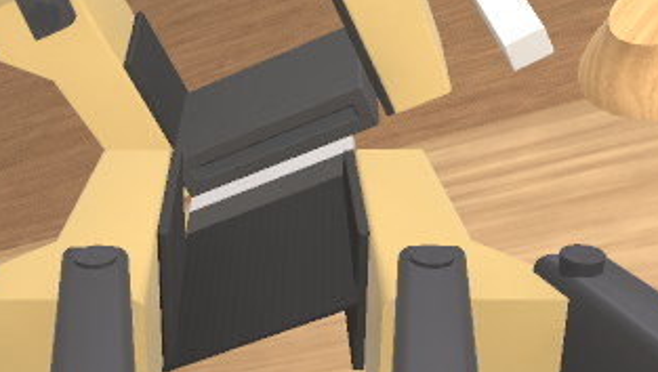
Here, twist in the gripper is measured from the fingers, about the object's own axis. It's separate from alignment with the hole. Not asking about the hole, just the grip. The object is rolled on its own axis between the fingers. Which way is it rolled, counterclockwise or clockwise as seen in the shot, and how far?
Counterclockwise, 25°
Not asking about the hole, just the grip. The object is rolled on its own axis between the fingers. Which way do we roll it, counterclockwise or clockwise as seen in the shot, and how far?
Clockwise, 25°
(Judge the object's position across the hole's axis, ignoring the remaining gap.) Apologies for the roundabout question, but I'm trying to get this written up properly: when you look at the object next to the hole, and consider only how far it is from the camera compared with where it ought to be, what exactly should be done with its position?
Move it farther from the camera
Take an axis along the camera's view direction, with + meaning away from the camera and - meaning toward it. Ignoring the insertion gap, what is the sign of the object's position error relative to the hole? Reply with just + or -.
-
